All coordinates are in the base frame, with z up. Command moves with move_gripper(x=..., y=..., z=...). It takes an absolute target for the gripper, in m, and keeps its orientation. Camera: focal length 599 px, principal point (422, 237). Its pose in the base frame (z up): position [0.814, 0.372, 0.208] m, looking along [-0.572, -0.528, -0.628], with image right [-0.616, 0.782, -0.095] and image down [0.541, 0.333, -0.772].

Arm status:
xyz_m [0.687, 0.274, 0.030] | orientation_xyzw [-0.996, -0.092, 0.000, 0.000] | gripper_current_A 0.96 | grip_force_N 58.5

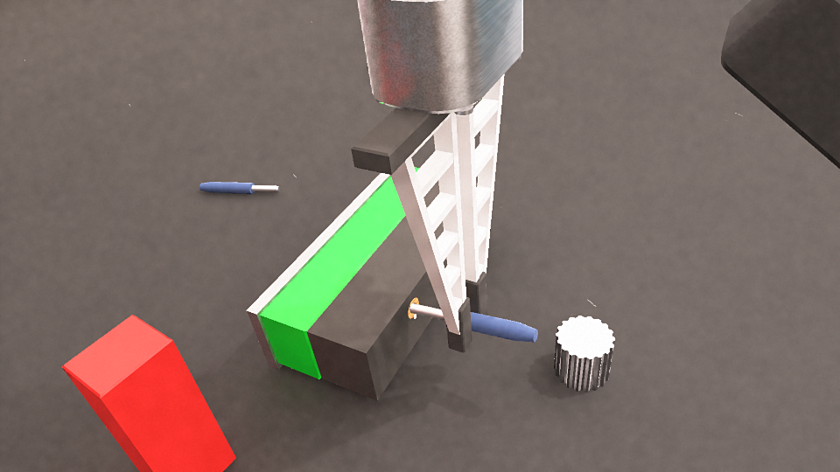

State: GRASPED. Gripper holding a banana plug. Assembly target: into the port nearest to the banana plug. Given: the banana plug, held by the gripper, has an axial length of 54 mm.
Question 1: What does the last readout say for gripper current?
0.96 A
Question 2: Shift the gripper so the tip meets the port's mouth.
move_gripper(x=0.682, y=0.270, z=0.024)
